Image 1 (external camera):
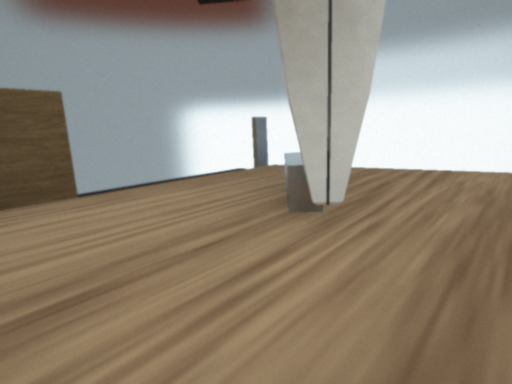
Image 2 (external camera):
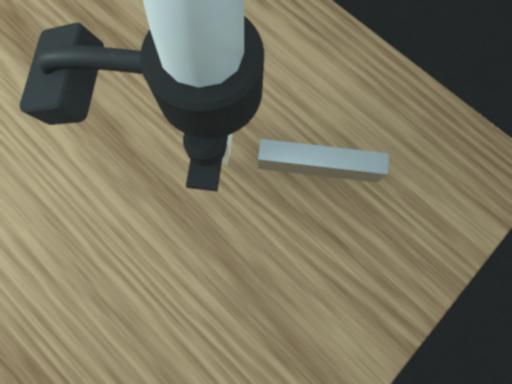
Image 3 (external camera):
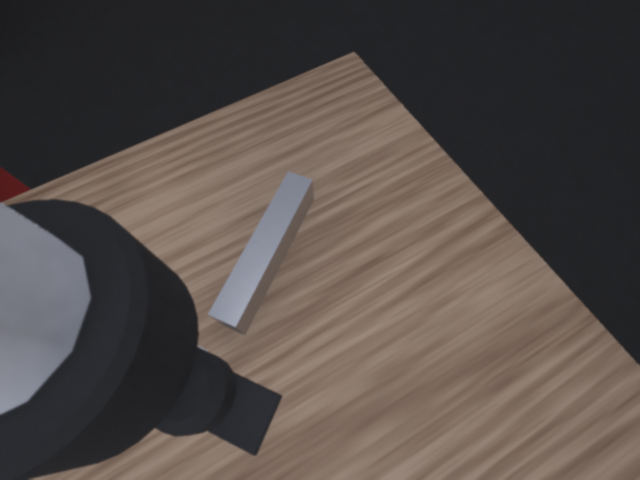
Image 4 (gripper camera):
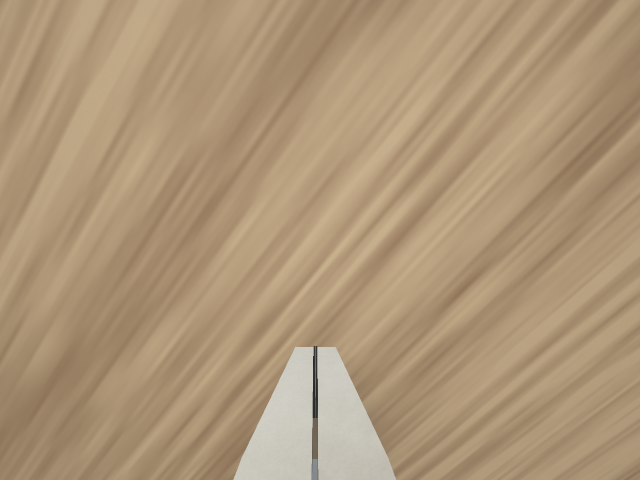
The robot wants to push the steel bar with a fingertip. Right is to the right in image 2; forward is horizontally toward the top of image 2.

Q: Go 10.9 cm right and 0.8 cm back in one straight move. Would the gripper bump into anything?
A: Yes
